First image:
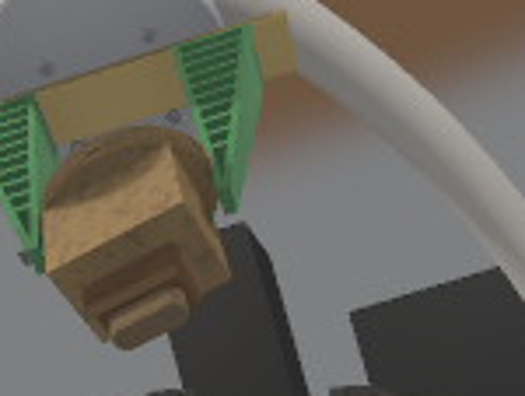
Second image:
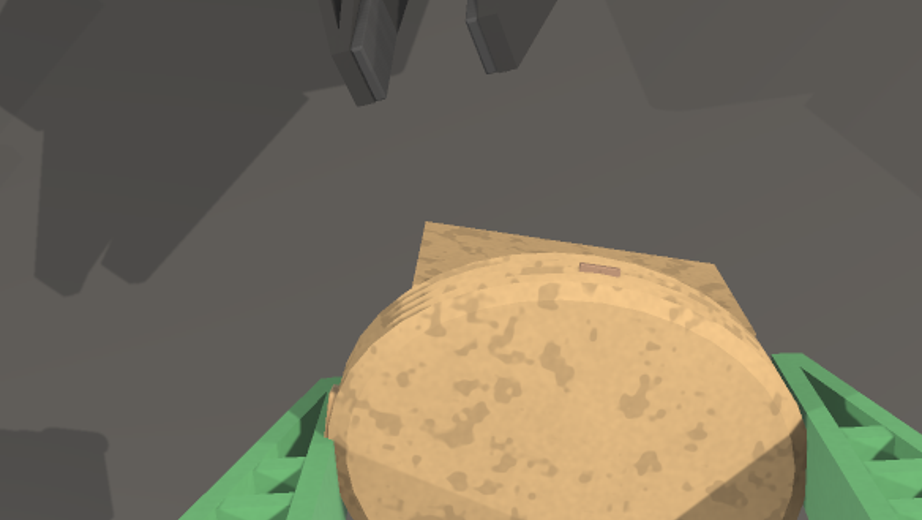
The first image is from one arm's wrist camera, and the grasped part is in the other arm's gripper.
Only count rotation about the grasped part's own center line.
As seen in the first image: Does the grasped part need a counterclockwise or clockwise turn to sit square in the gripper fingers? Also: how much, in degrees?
Clockwise, 12°
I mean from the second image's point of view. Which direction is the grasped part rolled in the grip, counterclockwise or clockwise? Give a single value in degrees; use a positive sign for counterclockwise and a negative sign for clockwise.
-12
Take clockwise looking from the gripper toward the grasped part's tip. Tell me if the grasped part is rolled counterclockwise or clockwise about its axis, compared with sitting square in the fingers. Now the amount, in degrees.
Clockwise, 12°
